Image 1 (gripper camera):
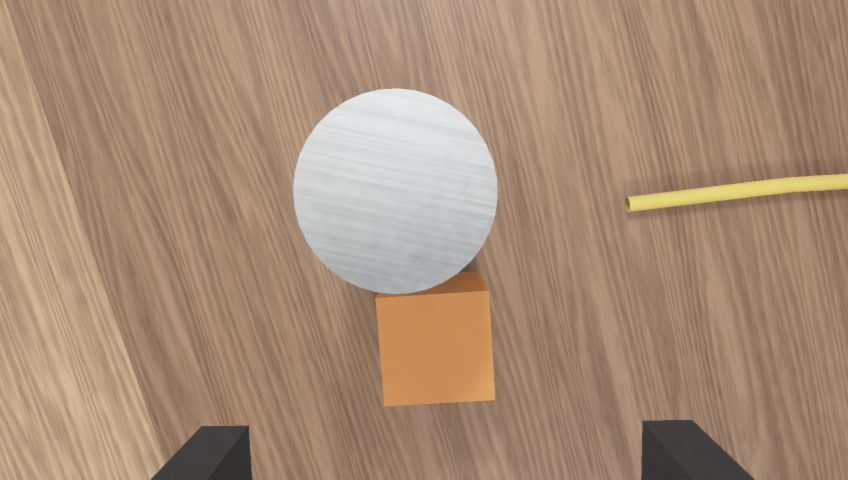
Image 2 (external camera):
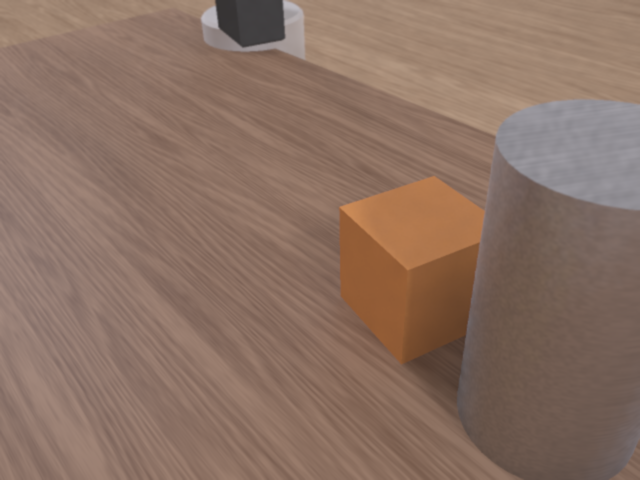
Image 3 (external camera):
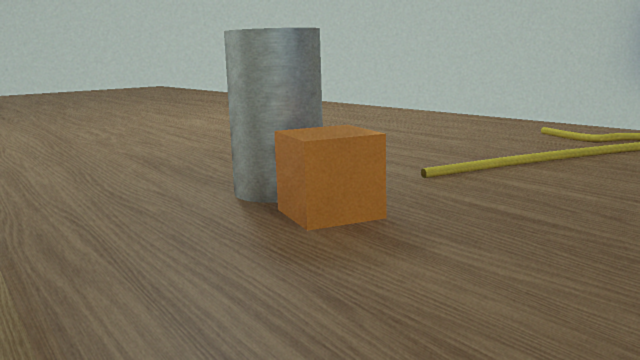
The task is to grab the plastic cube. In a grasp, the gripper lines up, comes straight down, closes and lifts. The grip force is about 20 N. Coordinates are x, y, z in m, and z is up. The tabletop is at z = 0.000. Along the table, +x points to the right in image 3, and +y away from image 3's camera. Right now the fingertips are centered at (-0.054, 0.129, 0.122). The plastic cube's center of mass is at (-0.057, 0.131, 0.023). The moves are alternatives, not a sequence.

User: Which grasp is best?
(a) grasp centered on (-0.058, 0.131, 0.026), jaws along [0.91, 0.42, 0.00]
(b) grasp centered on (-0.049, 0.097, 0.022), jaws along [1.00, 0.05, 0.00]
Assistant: (a)
